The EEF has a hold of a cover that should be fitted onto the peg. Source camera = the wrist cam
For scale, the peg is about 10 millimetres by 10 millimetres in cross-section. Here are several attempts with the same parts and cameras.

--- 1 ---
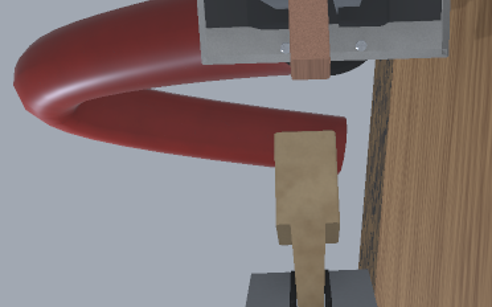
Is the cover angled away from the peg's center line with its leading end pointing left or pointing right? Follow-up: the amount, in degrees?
0°

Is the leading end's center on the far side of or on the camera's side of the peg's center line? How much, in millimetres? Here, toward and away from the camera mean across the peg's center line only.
camera's side, 2 mm
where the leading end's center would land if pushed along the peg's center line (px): [302, 66]

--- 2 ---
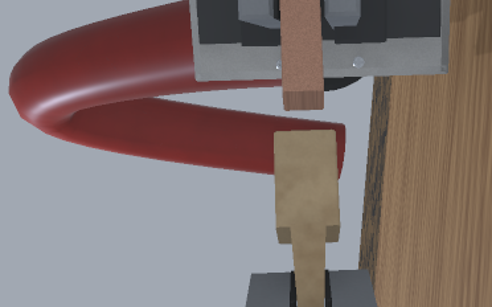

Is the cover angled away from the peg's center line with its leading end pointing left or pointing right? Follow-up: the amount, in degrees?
0°

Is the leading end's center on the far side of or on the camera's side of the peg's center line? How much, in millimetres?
0 mm
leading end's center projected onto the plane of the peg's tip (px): [303, 100]

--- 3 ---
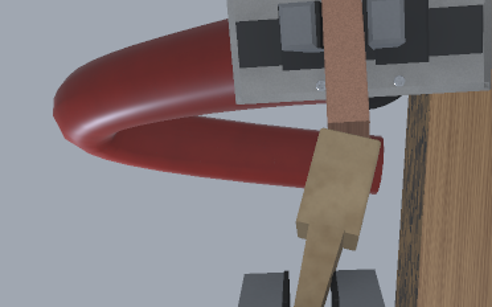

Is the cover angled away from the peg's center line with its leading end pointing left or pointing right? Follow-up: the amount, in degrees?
right, 16°

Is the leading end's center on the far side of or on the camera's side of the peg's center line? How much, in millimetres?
0 mm
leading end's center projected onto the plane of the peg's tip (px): [348, 131]

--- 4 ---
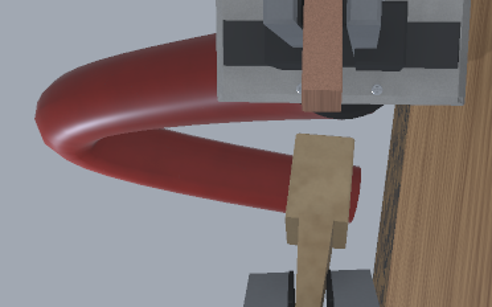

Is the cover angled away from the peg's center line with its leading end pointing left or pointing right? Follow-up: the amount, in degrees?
right, 4°

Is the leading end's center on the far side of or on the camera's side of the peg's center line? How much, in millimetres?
far side, 4 mm
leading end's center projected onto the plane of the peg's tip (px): [325, 109]
